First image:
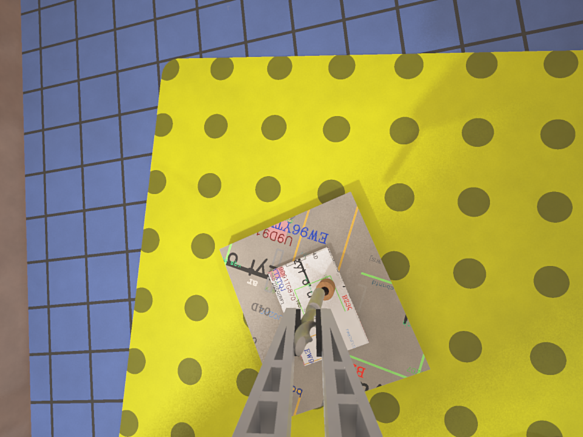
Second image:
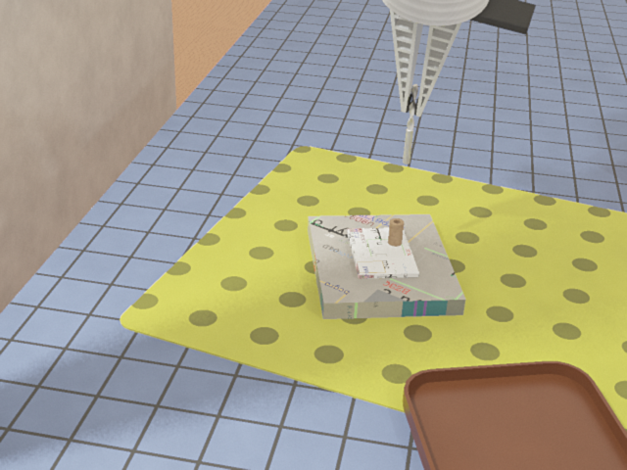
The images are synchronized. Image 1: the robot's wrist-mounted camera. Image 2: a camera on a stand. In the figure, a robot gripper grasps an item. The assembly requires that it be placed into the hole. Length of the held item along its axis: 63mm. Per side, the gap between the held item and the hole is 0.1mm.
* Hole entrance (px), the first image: (324,291)
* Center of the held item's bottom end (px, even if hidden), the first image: (319,293)
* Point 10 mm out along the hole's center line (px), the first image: (323,293)
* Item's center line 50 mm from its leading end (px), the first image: (306,329)
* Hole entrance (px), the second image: (396,221)
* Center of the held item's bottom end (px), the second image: (406,162)
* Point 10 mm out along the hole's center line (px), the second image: (397,210)
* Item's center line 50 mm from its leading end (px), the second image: (413,101)
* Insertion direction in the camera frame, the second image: [-0.04, 0.86, 0.51]
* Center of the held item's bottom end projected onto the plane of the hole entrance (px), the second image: (400,218)
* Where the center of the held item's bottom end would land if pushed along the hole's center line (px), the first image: (327,280)

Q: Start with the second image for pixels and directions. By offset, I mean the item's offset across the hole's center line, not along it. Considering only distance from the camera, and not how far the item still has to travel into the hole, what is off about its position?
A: It is too far from the camera

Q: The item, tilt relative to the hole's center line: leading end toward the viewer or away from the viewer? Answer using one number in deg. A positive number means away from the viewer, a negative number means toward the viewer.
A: 3.4

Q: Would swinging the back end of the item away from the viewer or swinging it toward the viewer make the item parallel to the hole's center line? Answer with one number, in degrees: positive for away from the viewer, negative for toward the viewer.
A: 3.4

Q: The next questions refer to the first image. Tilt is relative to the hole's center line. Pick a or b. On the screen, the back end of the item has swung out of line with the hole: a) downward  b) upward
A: a

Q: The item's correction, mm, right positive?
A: -2 mm

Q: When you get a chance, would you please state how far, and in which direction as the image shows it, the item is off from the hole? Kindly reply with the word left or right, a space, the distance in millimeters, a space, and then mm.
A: right 2 mm
